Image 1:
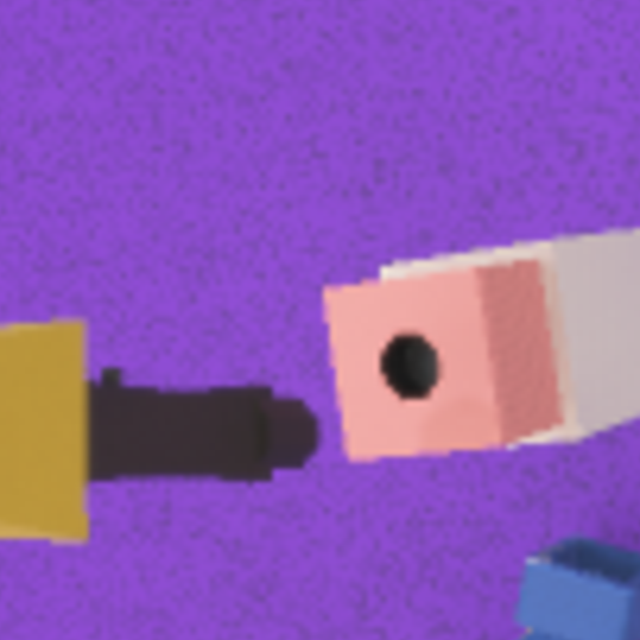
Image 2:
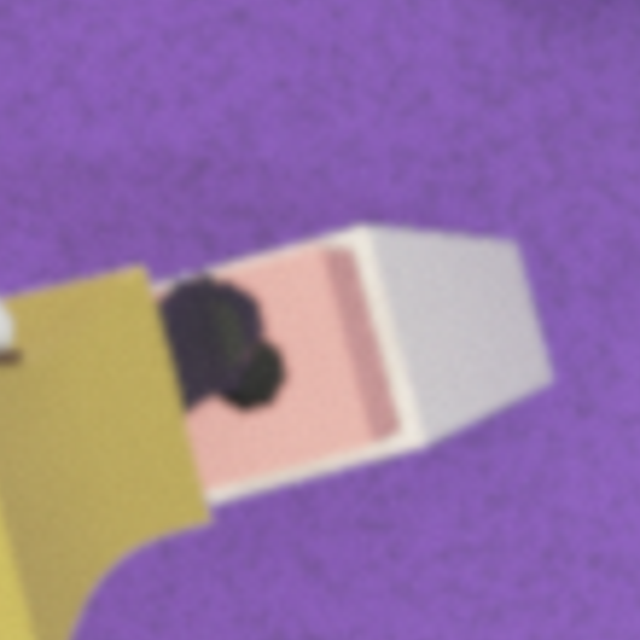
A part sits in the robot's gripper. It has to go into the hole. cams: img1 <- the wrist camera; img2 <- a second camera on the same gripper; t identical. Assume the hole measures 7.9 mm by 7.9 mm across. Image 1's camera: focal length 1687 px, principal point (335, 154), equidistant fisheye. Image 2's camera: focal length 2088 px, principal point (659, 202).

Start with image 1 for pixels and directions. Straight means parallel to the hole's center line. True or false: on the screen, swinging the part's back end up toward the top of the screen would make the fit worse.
True
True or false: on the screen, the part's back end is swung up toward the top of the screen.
True
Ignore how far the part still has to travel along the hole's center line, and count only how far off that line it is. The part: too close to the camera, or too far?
Too far
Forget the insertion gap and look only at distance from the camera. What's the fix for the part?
Move it toward the camera.
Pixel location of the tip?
(290, 433)
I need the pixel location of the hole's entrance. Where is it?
(410, 366)
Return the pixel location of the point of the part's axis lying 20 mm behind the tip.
(175, 433)
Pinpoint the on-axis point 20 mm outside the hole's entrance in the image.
(317, 387)
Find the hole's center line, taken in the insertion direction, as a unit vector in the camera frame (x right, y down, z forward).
[0.53, -0.01, 0.85]
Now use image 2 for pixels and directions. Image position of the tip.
(223, 322)
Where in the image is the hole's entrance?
(248, 372)
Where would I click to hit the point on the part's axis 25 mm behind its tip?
(152, 373)
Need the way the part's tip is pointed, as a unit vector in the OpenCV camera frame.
[0.02, -0.11, 0.99]
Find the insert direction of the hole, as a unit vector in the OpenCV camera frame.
[0.06, 0.03, 1.00]
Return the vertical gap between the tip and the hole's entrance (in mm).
20.1 mm
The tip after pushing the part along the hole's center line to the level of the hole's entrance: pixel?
(276, 317)
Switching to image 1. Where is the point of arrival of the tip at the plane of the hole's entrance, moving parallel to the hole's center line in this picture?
(384, 408)
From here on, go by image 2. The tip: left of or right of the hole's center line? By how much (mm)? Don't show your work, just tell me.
right, 2.8 mm
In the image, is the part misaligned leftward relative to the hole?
No
